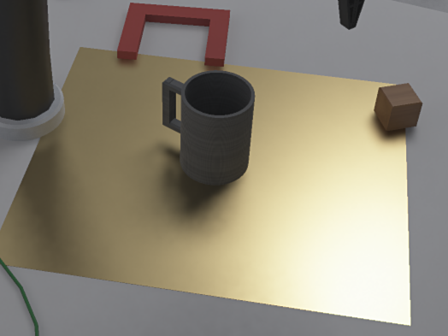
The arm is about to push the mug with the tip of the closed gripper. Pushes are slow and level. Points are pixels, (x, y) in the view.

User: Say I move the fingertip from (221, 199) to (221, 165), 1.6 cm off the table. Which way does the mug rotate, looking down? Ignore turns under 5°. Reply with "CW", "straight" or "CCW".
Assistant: CCW
